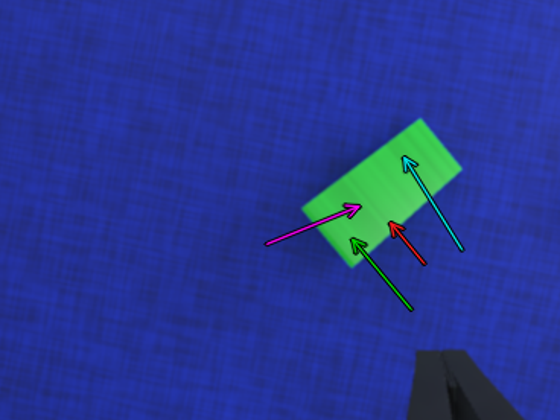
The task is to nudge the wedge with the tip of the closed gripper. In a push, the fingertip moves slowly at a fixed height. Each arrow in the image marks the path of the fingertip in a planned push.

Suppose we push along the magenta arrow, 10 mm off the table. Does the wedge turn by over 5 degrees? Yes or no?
No
